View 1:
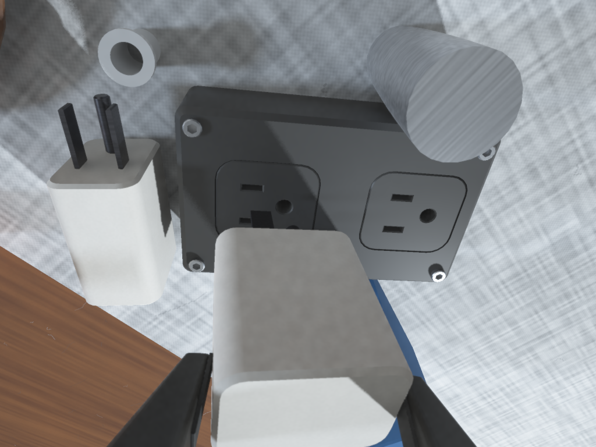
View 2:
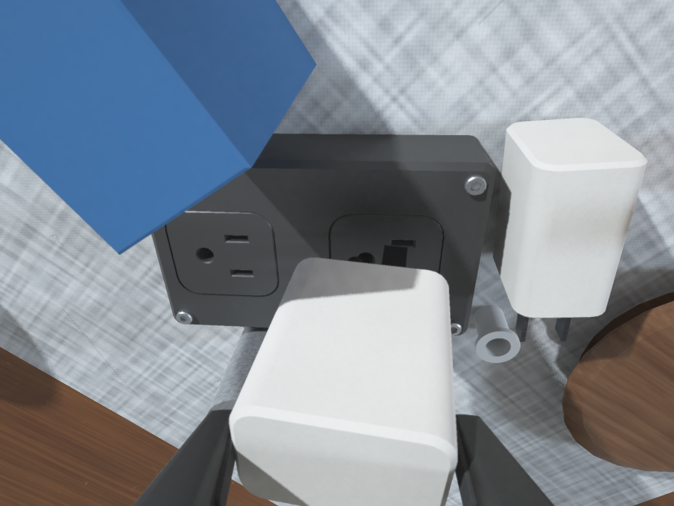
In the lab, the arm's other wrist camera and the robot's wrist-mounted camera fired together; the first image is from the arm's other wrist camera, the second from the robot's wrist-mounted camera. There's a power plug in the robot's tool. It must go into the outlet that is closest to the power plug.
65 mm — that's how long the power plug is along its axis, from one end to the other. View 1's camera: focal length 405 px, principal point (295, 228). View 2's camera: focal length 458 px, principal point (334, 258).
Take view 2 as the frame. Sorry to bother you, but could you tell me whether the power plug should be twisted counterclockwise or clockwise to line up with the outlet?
Counterclockwise

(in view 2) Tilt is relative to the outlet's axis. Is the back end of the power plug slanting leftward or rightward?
It slants leftward.

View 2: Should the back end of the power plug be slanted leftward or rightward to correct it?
It should be slanted rightward.

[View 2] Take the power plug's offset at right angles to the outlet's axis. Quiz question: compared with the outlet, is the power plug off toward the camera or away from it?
Toward it

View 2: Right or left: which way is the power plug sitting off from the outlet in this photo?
left

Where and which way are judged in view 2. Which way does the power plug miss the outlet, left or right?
left
